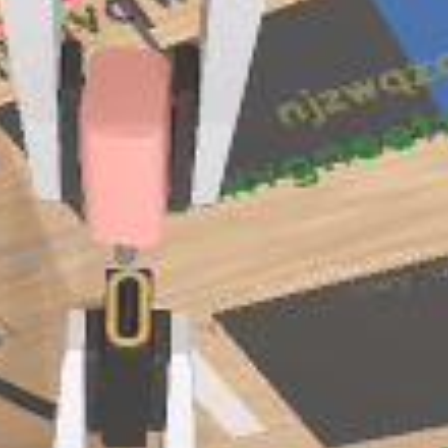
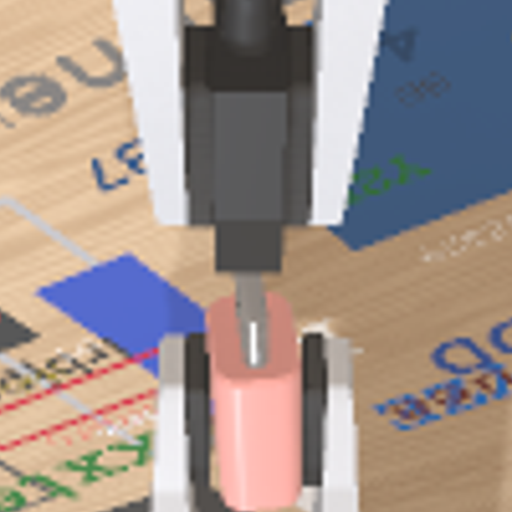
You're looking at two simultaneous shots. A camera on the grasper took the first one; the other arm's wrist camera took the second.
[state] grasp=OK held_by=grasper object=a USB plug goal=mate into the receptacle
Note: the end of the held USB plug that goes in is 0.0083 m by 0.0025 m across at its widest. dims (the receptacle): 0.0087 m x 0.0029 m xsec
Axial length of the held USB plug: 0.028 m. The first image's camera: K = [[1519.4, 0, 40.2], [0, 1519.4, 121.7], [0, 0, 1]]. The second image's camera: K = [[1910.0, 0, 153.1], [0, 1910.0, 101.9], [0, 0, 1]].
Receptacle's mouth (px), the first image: (128, 307)
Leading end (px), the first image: (129, 235)
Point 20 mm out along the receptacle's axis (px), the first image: (131, 206)
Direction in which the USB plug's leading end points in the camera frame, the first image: [0.06, 0.56, 0.82]
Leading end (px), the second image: (250, 287)
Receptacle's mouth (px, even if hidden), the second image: (248, 222)
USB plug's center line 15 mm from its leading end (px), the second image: (255, 387)
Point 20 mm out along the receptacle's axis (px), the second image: (248, 349)
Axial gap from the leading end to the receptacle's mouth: 12.3 mm
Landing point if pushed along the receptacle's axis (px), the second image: (250, 207)
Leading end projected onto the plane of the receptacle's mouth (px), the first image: (127, 295)

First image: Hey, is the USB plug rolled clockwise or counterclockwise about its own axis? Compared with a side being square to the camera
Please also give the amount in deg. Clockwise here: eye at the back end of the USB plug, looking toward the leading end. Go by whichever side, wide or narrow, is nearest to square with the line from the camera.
9.6° clockwise

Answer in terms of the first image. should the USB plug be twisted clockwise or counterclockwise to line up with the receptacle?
counterclockwise

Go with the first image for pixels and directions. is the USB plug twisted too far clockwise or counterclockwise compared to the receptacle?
clockwise

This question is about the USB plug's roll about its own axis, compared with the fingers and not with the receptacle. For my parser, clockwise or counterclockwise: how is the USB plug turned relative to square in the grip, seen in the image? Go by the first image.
clockwise

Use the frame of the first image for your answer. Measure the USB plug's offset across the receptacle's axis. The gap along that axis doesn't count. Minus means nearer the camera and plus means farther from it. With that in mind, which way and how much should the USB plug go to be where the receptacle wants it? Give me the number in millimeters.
-1.7 mm

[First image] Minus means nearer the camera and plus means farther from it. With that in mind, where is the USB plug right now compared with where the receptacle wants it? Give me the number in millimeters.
+1.7 mm

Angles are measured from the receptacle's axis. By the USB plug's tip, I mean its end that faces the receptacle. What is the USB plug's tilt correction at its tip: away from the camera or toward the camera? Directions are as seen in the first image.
The tip needs 5.4° toward the camera.

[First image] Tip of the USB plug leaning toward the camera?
No

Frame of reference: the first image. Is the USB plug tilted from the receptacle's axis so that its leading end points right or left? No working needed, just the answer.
Right

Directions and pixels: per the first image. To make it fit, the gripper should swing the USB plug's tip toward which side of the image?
Left
